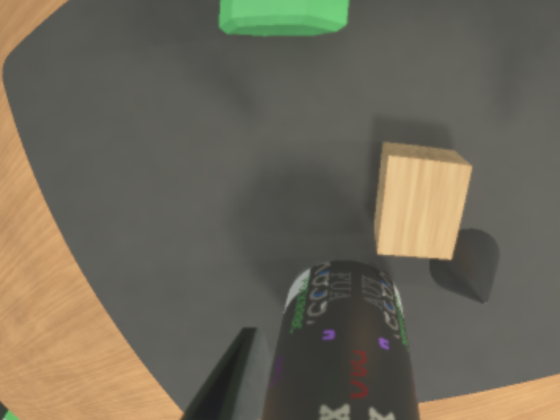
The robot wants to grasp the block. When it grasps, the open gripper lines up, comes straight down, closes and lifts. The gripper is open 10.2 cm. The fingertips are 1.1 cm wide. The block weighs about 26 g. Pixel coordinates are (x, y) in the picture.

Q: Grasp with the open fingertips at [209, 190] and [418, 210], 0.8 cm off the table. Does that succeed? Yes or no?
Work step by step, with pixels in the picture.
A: Way in: a finger hits the block at [431, 217].
Answer: No
